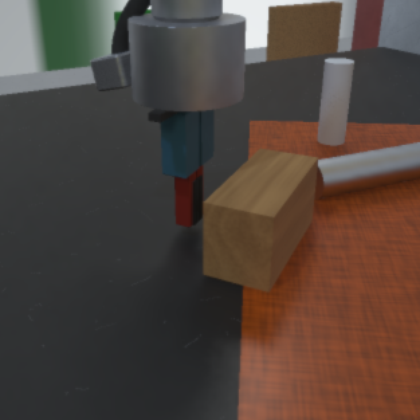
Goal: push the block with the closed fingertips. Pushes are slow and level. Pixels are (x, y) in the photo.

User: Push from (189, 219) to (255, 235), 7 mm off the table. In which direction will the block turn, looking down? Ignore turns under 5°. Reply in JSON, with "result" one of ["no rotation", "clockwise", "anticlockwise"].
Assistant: {"result": "no rotation"}

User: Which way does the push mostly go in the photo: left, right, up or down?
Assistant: right
